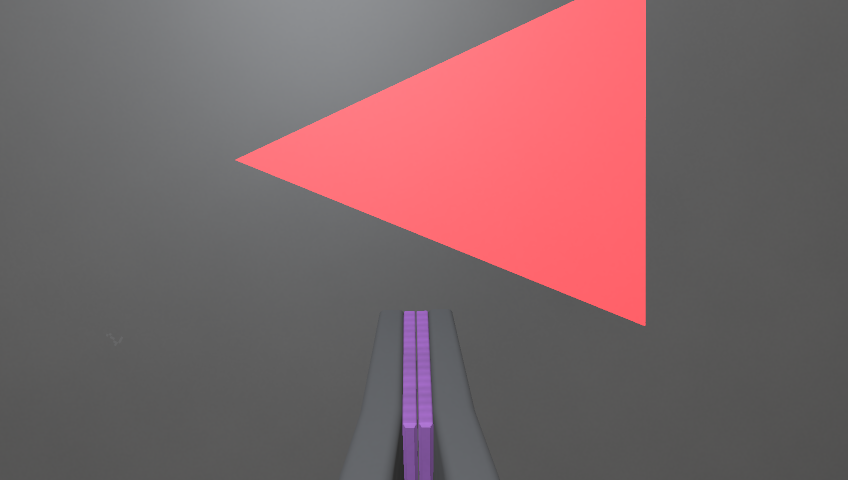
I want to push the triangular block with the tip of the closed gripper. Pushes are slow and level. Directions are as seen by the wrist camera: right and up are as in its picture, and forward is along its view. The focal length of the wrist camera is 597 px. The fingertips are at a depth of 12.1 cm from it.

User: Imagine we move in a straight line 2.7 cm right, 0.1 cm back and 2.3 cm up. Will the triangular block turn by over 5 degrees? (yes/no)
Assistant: yes
